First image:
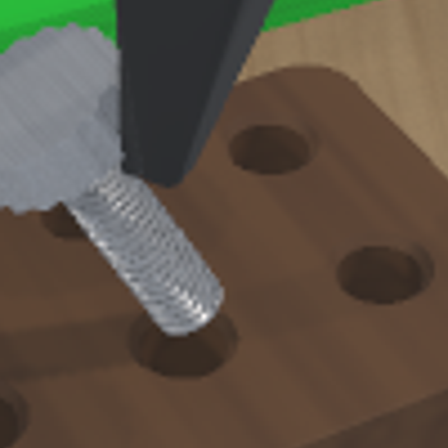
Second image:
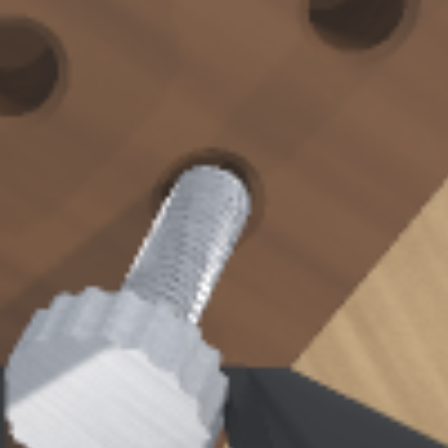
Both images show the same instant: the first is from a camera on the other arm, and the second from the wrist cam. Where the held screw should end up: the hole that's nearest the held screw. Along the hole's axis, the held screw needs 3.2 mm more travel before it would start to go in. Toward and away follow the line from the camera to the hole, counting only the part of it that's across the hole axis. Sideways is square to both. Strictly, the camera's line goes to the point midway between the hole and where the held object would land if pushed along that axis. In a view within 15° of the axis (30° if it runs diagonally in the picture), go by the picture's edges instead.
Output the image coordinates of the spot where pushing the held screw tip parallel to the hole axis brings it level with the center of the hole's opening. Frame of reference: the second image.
(208, 186)
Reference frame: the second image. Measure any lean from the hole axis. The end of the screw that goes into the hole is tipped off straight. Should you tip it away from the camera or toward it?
away
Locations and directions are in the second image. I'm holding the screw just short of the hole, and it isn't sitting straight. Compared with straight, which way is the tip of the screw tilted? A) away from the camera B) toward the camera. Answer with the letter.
B
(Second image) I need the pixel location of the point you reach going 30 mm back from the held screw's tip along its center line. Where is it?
(116, 392)
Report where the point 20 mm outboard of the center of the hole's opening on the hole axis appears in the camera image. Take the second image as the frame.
(234, 279)
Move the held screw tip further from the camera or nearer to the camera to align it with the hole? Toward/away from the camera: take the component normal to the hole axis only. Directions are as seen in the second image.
Further
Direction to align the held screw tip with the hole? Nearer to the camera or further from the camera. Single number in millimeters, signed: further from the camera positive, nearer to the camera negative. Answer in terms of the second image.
+1.7
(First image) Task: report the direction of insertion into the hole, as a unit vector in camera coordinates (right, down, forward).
[0.03, 0.83, 0.55]
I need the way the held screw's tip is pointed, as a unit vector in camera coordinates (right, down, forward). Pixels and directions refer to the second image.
[0.37, -0.63, 0.68]
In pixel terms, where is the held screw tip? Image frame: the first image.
(190, 306)
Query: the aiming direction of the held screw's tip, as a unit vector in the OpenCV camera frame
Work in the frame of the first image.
[0.49, 0.70, 0.53]
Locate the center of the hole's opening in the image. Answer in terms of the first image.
(182, 339)
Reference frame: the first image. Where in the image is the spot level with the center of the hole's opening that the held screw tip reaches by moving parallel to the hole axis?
(190, 328)
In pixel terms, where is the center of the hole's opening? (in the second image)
(208, 203)
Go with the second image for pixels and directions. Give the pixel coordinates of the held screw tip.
(212, 197)
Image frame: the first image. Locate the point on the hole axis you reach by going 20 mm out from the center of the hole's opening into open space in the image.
(181, 193)
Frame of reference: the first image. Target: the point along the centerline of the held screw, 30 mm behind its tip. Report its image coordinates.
(49, 121)
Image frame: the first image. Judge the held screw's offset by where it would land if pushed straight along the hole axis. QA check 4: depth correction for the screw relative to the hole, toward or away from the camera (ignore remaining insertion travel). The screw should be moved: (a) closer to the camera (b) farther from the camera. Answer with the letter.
a
